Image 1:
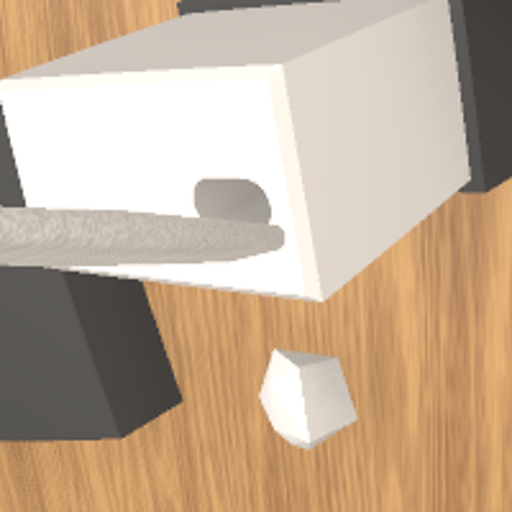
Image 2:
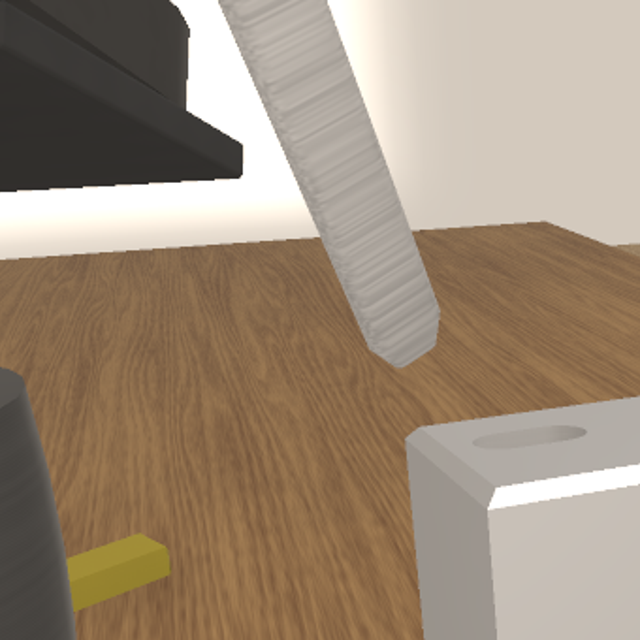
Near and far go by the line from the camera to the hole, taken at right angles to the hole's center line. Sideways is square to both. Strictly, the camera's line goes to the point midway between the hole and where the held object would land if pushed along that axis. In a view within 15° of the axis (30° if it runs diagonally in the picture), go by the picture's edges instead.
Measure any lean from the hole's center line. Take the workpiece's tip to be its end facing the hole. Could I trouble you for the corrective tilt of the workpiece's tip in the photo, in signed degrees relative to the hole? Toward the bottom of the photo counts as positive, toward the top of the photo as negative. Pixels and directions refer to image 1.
-11°

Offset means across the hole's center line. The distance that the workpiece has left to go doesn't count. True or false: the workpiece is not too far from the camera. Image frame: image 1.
True

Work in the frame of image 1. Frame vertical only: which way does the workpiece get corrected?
Toward the top

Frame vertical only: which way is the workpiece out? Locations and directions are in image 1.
Toward the bottom

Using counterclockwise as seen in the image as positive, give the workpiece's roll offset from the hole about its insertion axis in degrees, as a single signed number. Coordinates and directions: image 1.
14

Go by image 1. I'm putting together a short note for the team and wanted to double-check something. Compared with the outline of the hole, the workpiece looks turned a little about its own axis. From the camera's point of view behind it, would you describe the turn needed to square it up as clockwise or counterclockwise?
Clockwise

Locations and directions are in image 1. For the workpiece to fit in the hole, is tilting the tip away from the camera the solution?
No

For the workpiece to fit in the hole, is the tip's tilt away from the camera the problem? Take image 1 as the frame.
Yes
